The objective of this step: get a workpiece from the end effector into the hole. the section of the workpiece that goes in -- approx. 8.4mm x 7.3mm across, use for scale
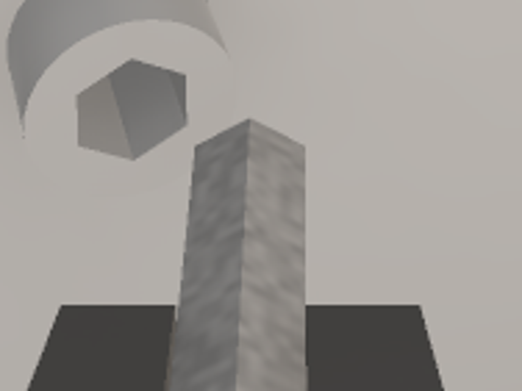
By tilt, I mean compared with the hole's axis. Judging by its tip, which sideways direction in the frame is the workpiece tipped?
Right

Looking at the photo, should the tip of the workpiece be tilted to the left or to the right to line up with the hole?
To the left.

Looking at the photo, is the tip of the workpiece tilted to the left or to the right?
To the right.

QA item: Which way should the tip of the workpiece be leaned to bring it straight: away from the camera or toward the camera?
The tip should be leaned 12° toward the camera.

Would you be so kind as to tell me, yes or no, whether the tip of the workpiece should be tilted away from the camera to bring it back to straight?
No

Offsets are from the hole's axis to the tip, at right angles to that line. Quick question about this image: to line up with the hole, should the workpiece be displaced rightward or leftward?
It should be displaced leftward.

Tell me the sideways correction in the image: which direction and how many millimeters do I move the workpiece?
Left, 6.2 mm

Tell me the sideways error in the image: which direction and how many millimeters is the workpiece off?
Right, 6.2 mm

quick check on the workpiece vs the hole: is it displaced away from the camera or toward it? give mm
away from the camera, 2.4 mm

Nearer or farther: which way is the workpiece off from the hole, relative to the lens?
Farther
